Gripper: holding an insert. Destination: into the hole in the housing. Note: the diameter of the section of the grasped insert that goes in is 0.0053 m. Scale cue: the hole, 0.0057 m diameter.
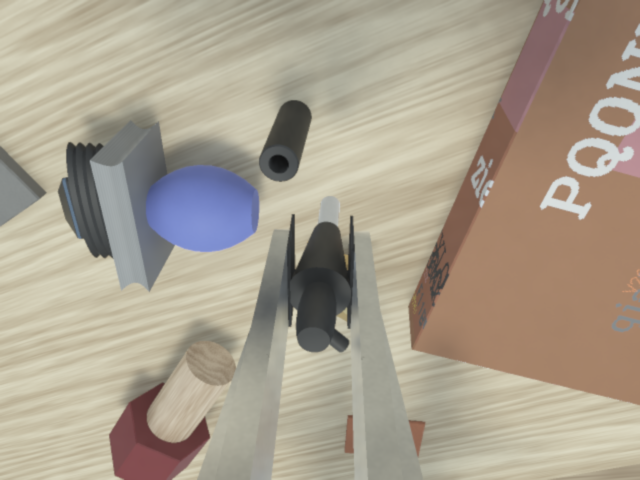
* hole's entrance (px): x=278, y=164
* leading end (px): x=330, y=204
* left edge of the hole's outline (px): x=268, y=161
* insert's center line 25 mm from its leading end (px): x=324, y=252
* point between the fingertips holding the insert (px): x=321, y=254
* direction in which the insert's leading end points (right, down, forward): [0.06, -0.52, 0.85]
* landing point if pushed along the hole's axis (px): x=331, y=195
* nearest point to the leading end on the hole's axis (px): x=276, y=171
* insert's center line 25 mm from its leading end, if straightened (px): x=323, y=255
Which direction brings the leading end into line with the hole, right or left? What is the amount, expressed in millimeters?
16.3 mm left
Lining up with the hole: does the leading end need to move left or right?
left
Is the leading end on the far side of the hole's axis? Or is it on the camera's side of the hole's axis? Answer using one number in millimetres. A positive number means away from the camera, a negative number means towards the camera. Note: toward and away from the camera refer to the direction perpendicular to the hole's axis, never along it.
5.7
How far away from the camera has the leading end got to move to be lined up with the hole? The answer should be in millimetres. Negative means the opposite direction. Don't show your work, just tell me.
-5.7
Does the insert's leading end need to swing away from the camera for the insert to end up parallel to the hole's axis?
no
